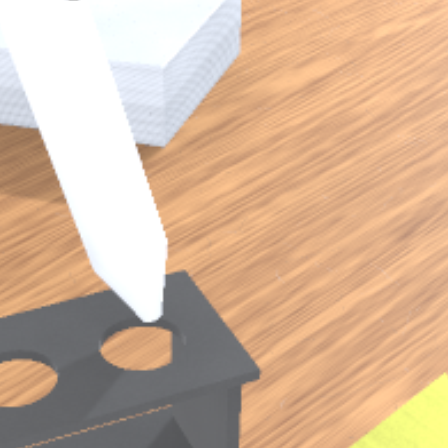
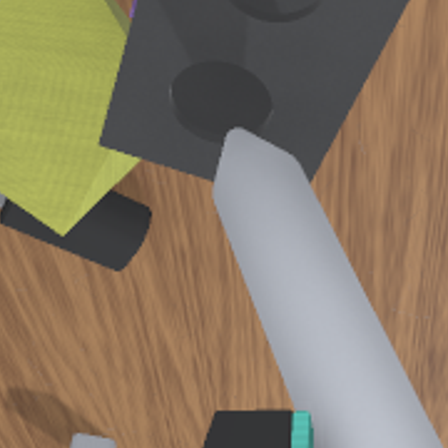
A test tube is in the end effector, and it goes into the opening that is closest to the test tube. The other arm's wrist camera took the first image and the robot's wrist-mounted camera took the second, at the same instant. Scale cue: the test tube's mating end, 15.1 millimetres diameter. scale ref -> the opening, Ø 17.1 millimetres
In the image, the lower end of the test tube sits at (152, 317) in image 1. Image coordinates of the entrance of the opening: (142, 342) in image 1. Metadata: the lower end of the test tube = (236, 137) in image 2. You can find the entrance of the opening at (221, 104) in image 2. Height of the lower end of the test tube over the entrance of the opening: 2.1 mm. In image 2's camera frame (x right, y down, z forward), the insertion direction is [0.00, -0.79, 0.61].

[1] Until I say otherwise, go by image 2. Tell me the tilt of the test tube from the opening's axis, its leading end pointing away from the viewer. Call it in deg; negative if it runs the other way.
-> +8
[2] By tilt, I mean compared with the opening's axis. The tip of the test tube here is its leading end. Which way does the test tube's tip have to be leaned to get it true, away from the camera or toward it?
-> Toward
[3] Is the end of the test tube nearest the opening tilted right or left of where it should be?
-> left
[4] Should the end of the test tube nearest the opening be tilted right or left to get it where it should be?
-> right
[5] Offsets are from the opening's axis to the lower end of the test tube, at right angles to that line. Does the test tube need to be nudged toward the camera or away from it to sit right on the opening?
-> Toward it
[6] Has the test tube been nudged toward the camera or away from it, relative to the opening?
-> Away from it
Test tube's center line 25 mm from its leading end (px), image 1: (109, 197)
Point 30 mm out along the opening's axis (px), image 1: (134, 203)
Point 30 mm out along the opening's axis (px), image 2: (199, 235)
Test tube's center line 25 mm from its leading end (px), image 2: (279, 232)
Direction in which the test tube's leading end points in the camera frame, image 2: [-0.36, -0.71, 0.60]
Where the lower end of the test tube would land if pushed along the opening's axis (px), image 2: (237, 129)
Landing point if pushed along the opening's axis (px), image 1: (152, 326)
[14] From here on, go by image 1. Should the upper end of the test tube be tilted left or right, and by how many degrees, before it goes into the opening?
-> Right, 16 degrees
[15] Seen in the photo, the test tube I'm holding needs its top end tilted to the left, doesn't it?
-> No
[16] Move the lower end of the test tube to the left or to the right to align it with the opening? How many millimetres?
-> 2 mm left
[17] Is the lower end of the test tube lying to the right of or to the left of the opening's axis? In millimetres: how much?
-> 2 mm right
